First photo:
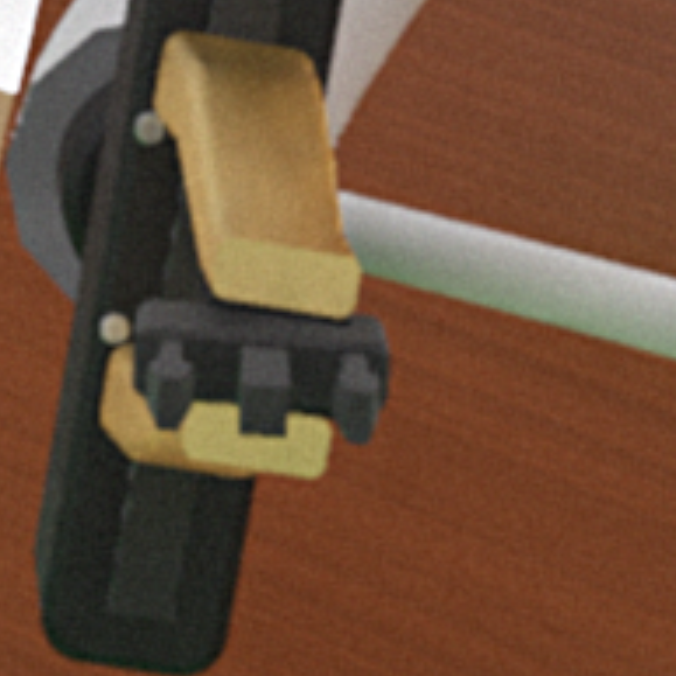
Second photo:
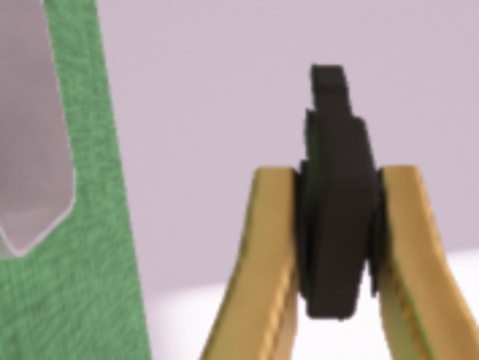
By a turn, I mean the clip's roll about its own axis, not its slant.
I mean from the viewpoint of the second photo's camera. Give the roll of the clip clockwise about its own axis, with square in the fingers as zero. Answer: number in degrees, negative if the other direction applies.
6
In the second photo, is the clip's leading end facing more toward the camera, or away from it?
Away
